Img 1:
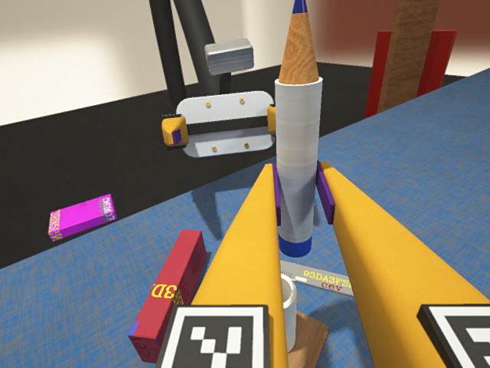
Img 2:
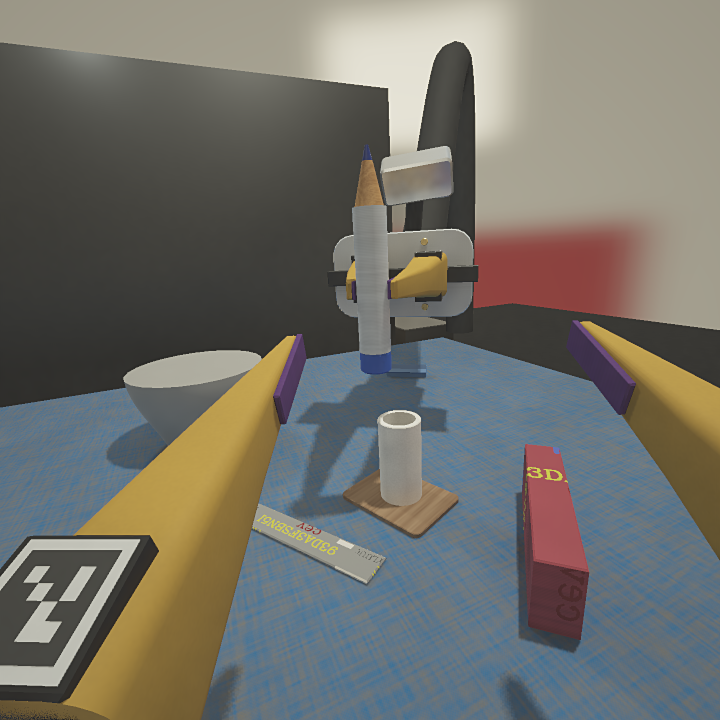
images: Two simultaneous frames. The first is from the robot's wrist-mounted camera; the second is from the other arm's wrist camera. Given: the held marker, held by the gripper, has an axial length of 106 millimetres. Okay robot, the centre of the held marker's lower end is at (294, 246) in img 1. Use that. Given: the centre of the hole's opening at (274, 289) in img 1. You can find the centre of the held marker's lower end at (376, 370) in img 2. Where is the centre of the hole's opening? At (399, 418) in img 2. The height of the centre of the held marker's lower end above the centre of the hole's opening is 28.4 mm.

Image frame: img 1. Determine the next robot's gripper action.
Shift the held marker 10.4 mm left and 4.7 mm to the near side. Then slide it straight in.
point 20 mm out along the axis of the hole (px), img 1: (274, 264)
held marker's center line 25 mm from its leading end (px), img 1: (295, 207)
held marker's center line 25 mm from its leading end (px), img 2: (374, 323)
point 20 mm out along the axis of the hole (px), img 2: (398, 383)
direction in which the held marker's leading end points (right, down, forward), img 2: [0.05, 0.96, 0.27]
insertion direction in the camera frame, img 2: [0.05, 0.96, 0.27]
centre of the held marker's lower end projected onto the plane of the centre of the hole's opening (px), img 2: (378, 420)
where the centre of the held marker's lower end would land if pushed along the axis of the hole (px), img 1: (293, 283)
